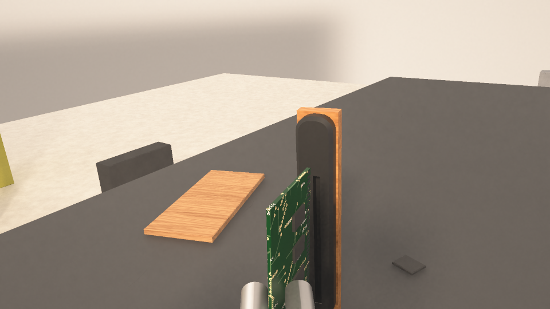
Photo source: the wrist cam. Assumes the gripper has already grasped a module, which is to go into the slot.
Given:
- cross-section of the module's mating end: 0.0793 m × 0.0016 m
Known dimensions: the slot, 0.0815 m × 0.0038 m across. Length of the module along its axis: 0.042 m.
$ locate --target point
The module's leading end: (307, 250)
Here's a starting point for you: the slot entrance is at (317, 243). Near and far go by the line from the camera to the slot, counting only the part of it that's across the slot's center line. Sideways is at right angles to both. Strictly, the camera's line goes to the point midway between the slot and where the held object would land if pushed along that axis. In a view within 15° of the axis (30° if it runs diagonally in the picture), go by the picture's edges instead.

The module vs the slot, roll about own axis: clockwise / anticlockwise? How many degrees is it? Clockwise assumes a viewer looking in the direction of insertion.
clockwise, 1.2°
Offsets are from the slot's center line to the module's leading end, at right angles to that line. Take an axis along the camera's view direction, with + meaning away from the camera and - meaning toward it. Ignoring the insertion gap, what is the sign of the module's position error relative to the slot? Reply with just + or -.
-
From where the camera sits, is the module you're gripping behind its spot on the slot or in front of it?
In front
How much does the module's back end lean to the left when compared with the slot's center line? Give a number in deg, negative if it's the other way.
1.6
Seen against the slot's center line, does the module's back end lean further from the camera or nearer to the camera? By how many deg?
nearer, 1.5°
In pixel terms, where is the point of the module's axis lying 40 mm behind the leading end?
(273, 305)
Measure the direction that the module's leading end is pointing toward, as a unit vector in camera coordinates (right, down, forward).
[0.38, -0.30, 0.87]
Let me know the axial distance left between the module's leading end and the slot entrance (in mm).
43.7 mm
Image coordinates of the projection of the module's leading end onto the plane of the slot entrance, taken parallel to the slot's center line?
(332, 207)
